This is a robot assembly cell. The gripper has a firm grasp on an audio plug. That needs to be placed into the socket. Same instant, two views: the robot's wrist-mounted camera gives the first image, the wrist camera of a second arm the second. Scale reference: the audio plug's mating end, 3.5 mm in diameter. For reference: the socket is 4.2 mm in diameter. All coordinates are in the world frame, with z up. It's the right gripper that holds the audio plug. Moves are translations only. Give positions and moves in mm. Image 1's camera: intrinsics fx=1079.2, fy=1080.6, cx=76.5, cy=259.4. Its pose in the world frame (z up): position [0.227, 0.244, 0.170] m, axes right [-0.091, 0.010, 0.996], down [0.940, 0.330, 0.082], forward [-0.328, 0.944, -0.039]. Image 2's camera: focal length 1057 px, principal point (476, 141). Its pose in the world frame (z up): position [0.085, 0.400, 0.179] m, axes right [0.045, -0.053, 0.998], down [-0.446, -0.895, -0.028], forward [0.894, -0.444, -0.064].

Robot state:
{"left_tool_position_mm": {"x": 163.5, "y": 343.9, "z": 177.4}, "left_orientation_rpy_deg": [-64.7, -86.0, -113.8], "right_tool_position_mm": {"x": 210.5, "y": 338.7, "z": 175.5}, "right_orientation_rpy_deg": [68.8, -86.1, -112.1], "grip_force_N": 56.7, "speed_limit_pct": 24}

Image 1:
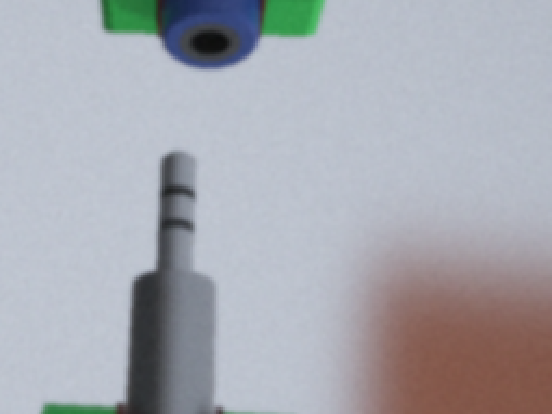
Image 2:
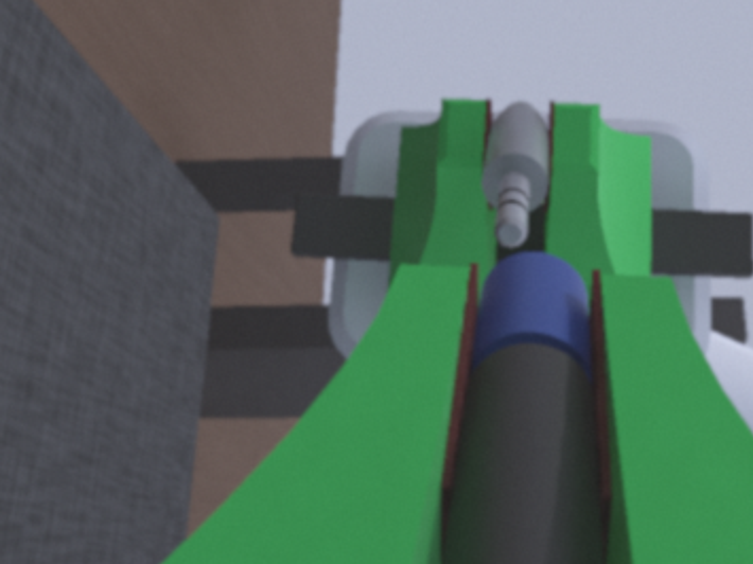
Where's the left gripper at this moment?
{"x": 163.5, "y": 343.9, "z": 177.4}
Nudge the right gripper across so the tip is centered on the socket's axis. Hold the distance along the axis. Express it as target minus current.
{"x": -0.1, "y": -0.3, "z": 2.8}
